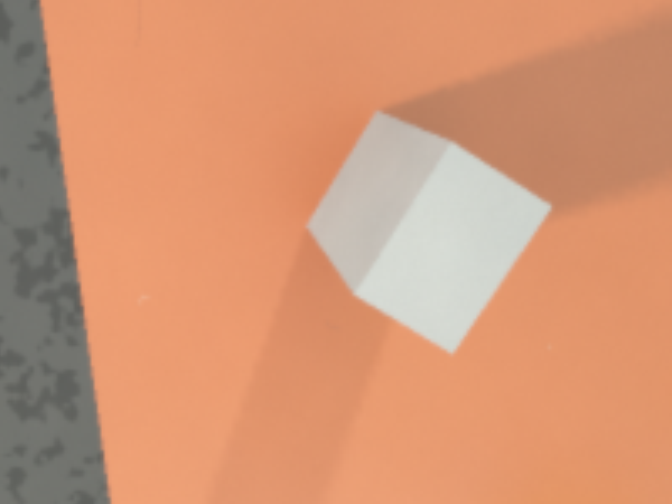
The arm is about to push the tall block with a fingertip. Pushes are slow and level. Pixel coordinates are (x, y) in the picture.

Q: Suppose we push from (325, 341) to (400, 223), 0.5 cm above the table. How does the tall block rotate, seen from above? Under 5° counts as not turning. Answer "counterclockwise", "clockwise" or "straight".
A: counterclockwise
